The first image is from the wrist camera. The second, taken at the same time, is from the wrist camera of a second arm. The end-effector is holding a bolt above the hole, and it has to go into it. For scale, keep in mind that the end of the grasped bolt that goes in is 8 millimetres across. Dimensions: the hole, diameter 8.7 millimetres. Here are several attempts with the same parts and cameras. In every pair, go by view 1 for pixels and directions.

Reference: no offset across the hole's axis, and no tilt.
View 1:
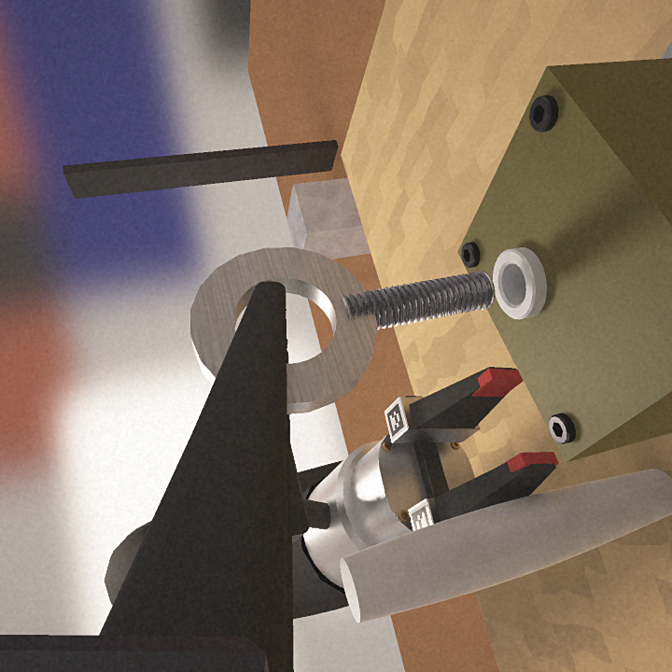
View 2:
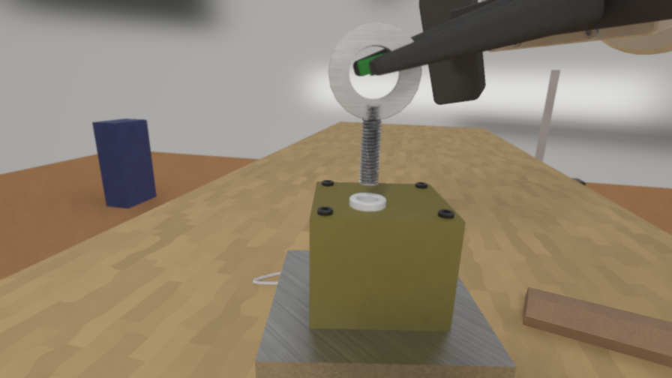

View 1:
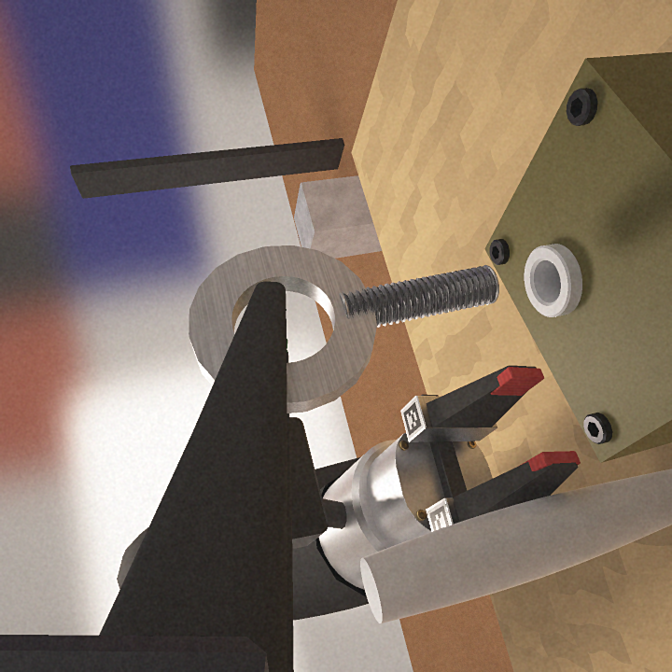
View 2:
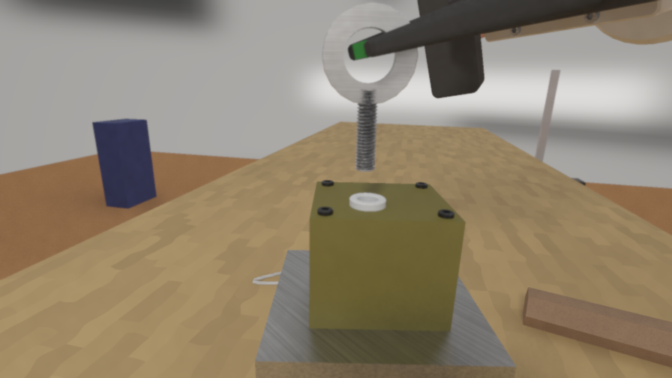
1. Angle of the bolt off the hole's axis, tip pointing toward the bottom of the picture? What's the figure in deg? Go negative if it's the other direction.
-1

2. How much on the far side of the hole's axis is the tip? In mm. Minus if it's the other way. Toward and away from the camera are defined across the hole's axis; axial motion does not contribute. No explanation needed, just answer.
0.8
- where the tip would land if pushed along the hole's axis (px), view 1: (541, 275)
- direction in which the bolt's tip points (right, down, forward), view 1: [0.96, -0.20, 0.20]
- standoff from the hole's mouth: 11.8 mm

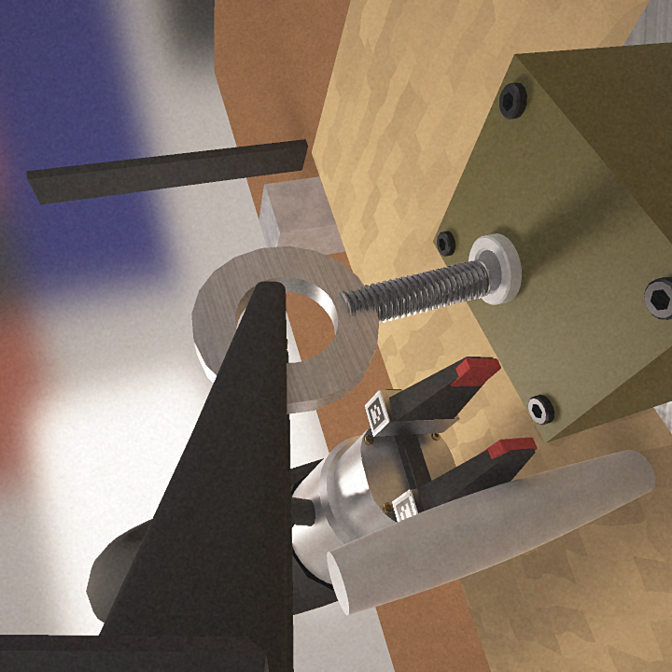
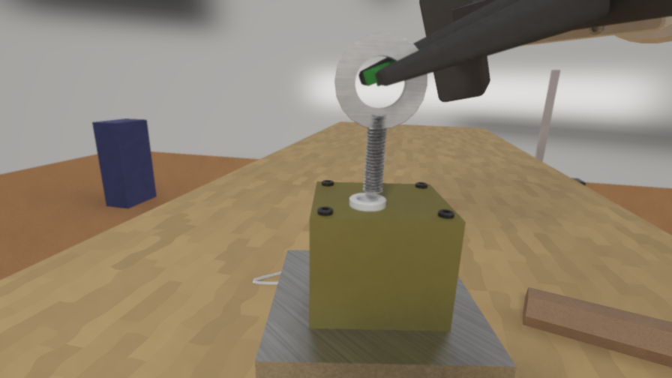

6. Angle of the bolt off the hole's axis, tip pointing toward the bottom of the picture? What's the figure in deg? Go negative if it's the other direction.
-1

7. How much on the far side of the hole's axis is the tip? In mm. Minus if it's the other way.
-1.7
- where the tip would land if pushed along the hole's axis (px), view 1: (492, 275)
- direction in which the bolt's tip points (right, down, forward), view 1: [0.93, -0.24, 0.28]
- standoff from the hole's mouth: 2.8 mm
